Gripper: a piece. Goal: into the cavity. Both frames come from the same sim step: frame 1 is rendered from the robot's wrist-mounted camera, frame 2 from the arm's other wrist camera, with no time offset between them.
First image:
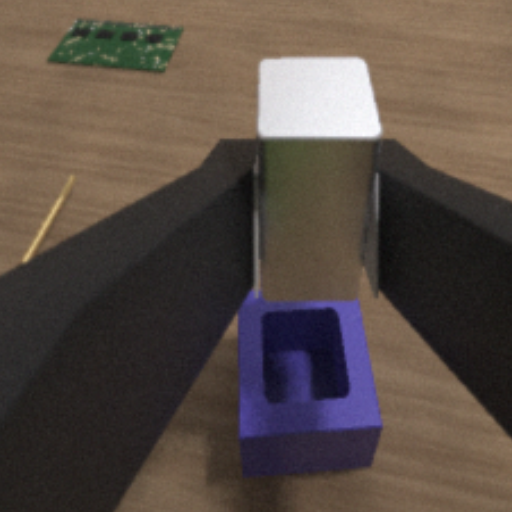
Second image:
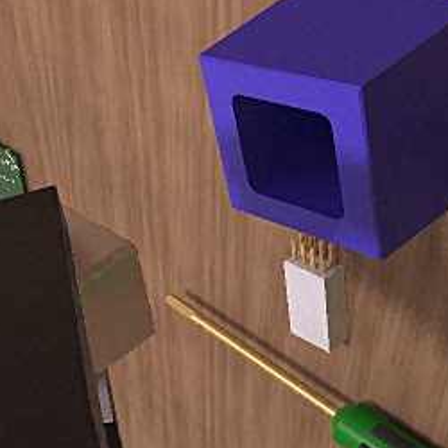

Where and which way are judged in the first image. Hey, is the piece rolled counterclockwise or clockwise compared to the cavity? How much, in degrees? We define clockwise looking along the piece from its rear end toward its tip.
Clockwise, 3.7°
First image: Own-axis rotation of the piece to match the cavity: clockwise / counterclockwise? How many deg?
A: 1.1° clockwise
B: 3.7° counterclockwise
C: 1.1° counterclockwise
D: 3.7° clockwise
B
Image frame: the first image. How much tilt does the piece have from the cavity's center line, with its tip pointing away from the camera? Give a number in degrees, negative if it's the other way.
-1.4
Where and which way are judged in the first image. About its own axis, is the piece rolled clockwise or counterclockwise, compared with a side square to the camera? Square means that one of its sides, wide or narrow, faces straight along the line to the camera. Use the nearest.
Counterclockwise
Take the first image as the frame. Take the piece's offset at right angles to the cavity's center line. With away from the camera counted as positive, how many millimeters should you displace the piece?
-3.6 mm
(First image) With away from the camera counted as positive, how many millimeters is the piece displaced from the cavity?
3.6 mm
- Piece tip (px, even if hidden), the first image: (307, 256)
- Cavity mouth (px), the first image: (303, 352)
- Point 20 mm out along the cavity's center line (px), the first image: (305, 313)
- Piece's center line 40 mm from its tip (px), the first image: (314, 129)
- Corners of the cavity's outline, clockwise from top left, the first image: (260, 312), (337, 306), (351, 397), (264, 404)
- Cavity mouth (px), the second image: (286, 156)
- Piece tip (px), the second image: (107, 267)
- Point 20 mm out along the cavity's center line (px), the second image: (202, 217)
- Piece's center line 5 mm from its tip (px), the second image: (84, 283)
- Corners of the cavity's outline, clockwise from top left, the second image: (229, 92), (330, 115), (345, 222), (249, 190)
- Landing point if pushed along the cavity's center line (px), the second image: (270, 150)
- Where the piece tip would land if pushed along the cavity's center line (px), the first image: (303, 337)
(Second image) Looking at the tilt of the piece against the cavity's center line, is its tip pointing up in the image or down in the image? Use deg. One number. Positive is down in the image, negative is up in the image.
+0.9
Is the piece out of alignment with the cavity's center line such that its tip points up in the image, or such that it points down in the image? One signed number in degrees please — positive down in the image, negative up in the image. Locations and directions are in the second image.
+0.9
